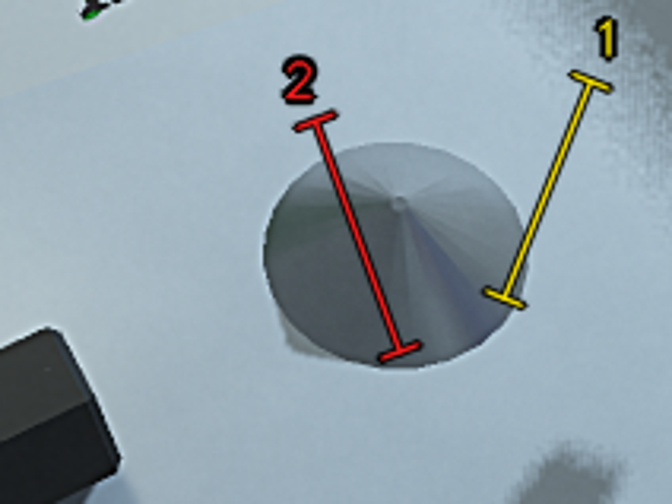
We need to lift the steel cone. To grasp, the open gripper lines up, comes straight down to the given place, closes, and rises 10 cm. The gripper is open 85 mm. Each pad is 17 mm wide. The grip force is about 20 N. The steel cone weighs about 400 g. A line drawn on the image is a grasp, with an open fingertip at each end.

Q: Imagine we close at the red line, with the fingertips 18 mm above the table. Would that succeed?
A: No
